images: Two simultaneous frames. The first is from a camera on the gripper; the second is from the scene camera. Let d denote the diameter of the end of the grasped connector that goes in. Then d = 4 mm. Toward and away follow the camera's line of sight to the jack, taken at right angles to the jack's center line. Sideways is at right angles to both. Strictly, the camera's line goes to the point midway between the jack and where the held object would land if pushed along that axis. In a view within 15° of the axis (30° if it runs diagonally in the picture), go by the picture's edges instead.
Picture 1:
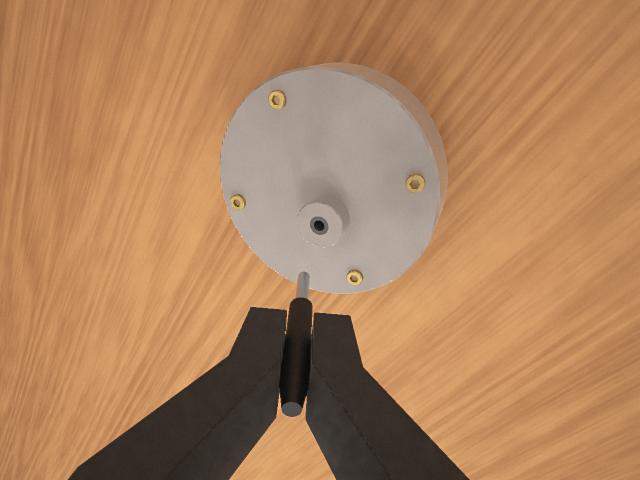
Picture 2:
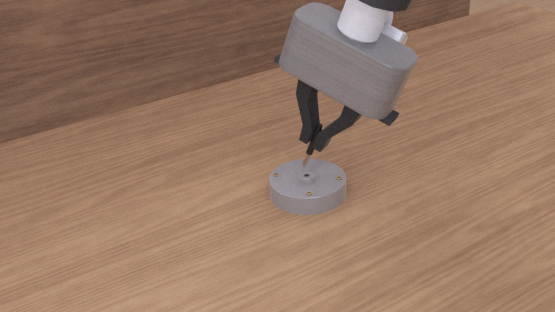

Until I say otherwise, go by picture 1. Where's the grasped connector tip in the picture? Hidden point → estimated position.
[303, 275]

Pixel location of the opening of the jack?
[319, 225]

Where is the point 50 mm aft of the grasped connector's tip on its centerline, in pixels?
[293, 386]

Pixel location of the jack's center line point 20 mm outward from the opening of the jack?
[296, 248]

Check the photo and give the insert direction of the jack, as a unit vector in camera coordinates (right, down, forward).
[0.37, -0.41, 0.84]

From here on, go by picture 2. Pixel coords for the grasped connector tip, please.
[304, 165]

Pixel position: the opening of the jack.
[306, 175]

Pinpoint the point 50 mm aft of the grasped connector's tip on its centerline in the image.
[318, 129]

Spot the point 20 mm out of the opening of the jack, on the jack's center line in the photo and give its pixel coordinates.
[306, 159]

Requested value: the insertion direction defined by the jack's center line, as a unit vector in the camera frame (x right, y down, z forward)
[0.05, 0.88, 0.48]

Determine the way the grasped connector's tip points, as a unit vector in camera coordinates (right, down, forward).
[-0.27, 0.76, 0.60]

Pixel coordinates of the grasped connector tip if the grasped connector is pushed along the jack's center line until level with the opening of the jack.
[304, 180]

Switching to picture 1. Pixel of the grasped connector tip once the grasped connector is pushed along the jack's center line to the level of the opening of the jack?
[323, 252]

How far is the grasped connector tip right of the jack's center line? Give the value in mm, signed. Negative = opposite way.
+8

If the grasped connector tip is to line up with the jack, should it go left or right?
Left

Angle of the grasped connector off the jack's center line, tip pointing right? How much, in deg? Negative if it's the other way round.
-17

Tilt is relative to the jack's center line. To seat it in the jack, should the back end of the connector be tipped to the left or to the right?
left

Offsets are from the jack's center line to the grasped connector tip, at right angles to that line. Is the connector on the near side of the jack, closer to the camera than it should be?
No

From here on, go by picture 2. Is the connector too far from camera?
No

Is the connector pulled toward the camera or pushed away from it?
pulled

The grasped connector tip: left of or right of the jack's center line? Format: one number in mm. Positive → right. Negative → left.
-2

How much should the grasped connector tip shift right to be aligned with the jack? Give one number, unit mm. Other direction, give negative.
+2
